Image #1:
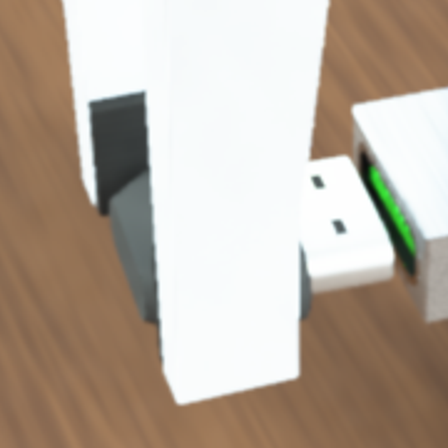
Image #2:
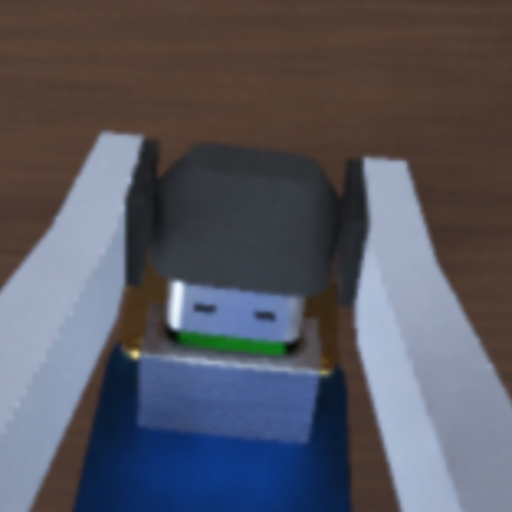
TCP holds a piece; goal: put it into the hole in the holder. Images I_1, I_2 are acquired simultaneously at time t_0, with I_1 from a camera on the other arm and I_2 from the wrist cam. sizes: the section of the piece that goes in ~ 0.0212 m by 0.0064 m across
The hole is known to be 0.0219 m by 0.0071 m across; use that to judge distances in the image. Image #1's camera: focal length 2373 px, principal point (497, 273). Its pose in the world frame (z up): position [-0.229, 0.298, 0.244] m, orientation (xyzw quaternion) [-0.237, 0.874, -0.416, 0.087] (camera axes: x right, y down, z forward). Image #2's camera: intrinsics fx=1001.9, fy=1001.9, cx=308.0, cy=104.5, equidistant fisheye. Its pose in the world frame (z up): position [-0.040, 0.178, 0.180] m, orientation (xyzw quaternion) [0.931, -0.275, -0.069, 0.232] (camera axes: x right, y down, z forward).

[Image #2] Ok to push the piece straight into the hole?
Yes. It's lined up and straight, so slide it straight in.
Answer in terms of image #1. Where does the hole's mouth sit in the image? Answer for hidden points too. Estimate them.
(387, 212)
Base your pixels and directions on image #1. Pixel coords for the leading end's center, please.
(368, 217)
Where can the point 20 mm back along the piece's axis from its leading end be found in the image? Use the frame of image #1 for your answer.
(213, 244)
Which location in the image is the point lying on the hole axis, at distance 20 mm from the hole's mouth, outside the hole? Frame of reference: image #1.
(234, 243)
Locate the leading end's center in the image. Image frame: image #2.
(232, 324)
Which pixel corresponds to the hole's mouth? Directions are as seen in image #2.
(232, 336)
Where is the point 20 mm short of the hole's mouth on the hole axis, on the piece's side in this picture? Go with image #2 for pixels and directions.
(242, 236)
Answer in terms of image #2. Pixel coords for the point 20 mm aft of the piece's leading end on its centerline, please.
(246, 224)
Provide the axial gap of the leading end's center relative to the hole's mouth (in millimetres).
2.5
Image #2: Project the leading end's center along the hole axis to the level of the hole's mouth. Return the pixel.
(231, 335)
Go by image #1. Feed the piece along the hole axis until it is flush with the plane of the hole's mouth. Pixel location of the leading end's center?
(387, 213)
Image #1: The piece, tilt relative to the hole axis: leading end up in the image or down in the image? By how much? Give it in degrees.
1° down
